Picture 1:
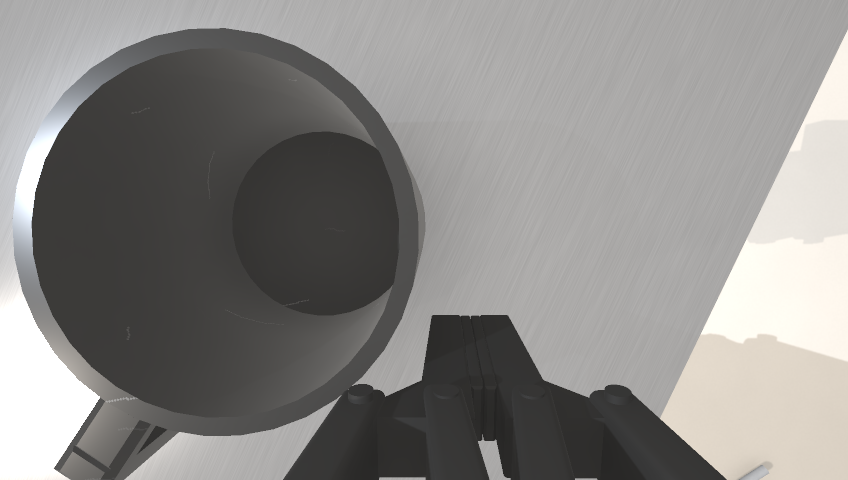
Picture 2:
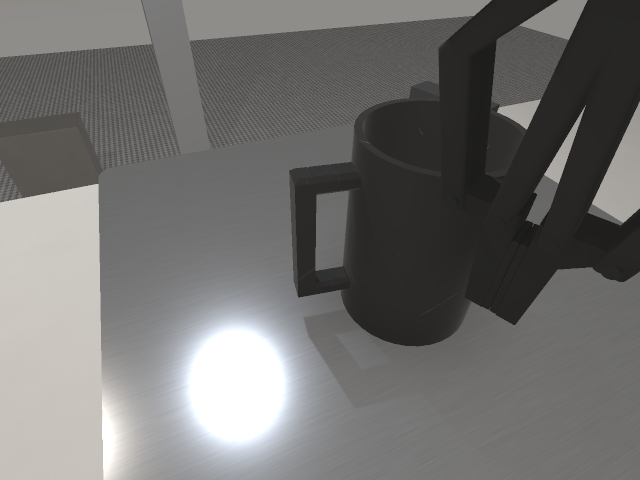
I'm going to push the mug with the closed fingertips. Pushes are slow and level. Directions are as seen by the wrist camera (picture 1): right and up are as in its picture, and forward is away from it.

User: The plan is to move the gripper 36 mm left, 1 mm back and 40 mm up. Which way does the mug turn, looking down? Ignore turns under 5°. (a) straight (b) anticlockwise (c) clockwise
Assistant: b

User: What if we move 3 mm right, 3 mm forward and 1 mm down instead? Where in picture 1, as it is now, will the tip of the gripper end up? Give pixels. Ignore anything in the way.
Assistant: (480, 338)

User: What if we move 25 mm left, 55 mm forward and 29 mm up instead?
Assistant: (389, 229)
